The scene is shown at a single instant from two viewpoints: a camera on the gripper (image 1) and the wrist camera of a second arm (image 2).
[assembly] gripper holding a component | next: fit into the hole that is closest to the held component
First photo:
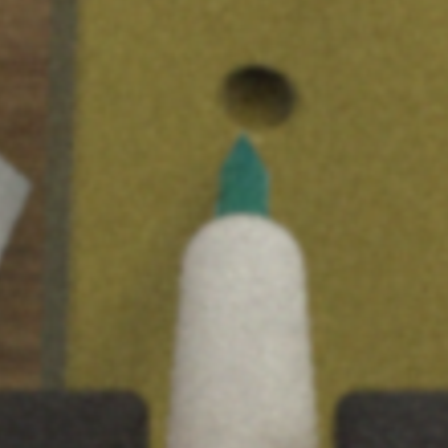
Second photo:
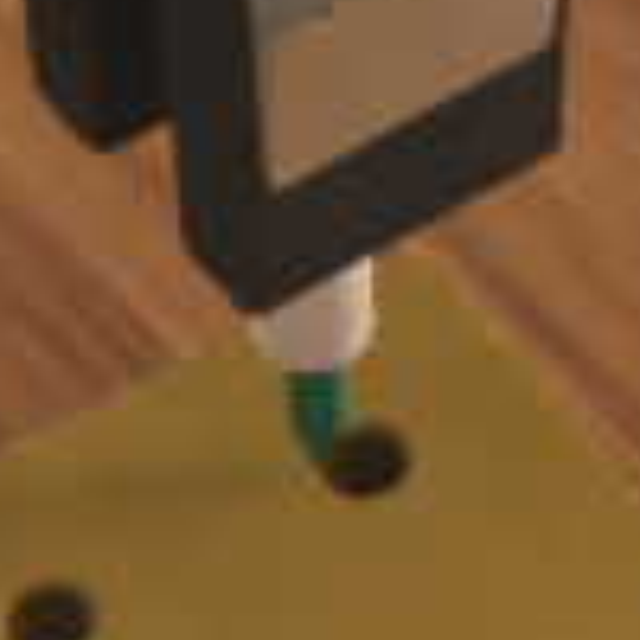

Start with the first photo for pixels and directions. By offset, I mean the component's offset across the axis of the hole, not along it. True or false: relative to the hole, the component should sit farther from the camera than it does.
False

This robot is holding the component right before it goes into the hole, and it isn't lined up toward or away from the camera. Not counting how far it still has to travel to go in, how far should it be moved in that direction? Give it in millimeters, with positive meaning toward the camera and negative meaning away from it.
+3.2 mm

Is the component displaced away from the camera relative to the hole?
Yes

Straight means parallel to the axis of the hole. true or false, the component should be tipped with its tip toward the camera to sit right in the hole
false

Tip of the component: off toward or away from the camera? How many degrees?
Toward, 2°

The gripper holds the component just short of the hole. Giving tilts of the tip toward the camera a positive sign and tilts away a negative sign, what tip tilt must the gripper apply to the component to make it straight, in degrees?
-2°

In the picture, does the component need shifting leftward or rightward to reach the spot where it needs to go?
It needs shifting rightward.

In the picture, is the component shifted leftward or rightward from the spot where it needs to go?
It's shifted leftward.

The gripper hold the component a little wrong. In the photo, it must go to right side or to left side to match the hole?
Right side

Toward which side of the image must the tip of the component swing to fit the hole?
Right

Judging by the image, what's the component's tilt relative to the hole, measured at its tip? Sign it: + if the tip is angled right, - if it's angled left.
-3°
